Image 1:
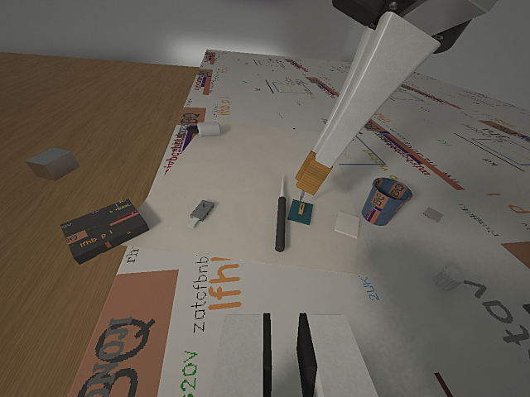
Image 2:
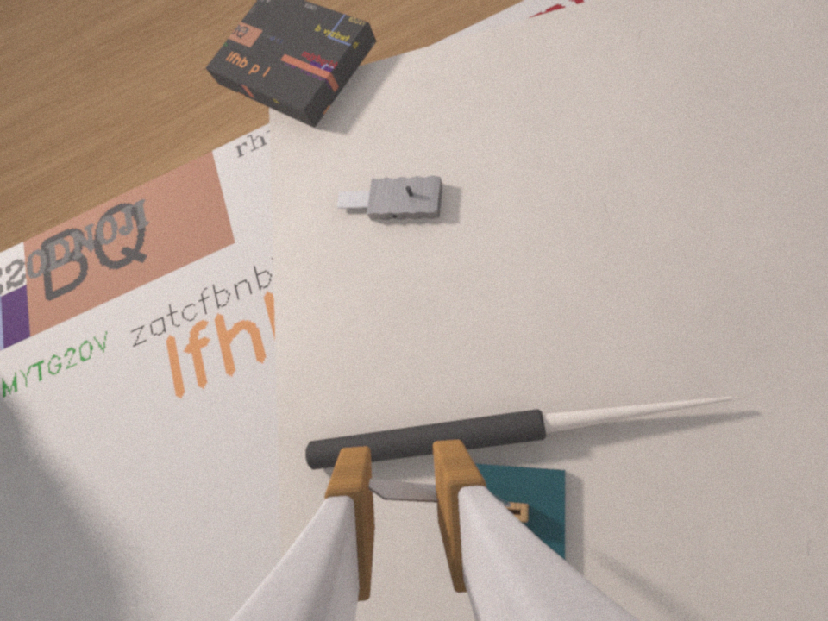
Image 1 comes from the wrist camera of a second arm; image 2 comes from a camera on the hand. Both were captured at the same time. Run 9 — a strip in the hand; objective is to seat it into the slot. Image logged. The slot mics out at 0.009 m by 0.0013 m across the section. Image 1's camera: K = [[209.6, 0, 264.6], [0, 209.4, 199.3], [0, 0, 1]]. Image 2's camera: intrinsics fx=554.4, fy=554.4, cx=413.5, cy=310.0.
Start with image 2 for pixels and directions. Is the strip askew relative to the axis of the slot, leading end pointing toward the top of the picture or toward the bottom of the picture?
Down

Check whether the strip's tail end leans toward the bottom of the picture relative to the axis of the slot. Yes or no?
No

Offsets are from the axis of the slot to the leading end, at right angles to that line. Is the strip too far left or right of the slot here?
left

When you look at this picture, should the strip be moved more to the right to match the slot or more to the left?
right

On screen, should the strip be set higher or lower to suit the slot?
lower

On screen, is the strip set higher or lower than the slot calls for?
higher

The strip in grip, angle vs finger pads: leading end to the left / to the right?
Right

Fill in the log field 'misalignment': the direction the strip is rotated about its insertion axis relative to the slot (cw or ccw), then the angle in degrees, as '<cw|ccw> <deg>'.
cw 22

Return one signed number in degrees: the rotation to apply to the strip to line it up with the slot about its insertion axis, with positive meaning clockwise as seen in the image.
-22

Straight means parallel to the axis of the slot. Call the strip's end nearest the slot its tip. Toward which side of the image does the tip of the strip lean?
Right

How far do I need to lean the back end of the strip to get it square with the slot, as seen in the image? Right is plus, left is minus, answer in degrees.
21°

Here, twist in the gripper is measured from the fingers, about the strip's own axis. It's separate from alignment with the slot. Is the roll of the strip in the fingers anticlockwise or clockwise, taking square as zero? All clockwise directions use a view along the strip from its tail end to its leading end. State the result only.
Clockwise
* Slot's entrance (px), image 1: [302, 206]
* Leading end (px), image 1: [300, 199]
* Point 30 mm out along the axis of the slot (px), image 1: [308, 185]
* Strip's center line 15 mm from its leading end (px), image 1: [302, 193]
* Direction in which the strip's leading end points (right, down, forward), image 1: [0.02, 0.47, 0.88]
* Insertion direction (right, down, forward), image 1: [-0.09, 0.74, 0.66]
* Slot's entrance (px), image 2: [504, 511]
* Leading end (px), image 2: [497, 497]
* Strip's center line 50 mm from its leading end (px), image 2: [377, 488]
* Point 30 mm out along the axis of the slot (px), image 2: [492, 514]
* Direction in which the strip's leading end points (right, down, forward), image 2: [0.58, 0.29, 0.76]
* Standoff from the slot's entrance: 10.0 mm
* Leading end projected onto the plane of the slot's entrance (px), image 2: [500, 497]
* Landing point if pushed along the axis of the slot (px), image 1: [299, 206]

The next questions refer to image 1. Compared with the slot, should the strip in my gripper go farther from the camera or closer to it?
It should go farther from the camera.
